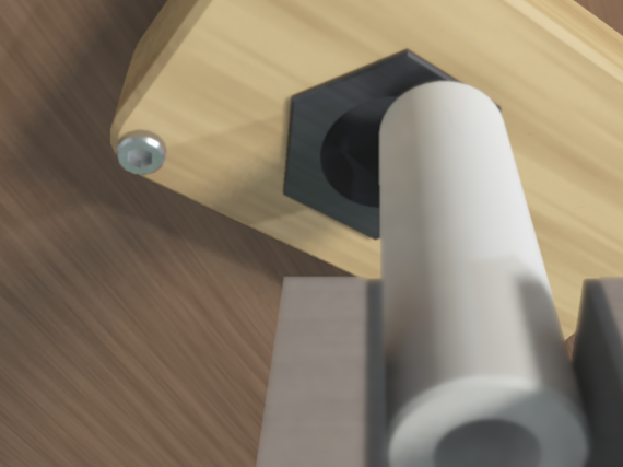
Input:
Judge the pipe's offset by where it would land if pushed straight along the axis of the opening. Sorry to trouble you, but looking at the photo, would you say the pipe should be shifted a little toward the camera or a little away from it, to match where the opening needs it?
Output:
away

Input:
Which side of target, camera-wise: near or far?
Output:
Near.

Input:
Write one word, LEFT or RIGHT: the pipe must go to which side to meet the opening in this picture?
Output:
LEFT

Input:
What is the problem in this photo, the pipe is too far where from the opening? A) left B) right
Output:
B

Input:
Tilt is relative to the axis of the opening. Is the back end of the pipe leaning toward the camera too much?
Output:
Yes

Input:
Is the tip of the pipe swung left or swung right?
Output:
It's swung right.

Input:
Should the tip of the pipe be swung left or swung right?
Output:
It should be swung left.

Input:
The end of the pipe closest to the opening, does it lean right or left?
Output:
It leans right.
